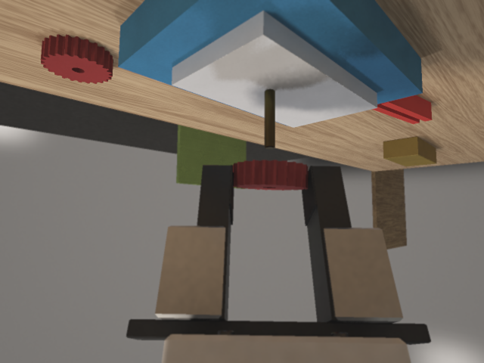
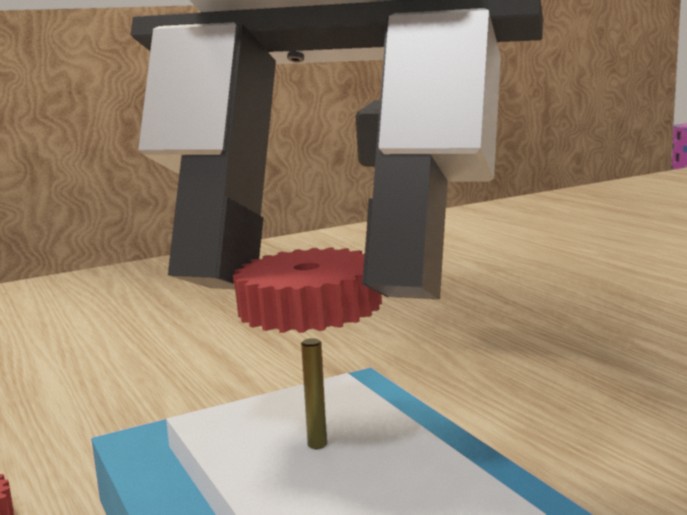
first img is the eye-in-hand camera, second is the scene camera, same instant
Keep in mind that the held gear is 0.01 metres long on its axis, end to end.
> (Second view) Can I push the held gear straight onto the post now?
Yes. It's lined up and straight, so slide it straight on.
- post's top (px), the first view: (269, 148)
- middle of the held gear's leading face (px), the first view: (270, 165)
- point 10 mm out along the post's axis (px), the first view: (269, 168)
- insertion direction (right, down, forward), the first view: [0.01, -0.99, 0.10]
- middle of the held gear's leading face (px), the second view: (310, 307)
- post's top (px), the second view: (311, 341)
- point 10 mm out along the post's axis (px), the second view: (308, 302)
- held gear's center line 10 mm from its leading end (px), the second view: (306, 267)
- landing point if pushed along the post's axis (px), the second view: (312, 340)
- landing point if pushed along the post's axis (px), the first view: (270, 147)
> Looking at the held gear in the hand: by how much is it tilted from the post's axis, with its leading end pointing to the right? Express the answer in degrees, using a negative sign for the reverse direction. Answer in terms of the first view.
2
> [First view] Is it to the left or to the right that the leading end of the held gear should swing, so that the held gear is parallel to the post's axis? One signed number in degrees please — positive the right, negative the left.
-2
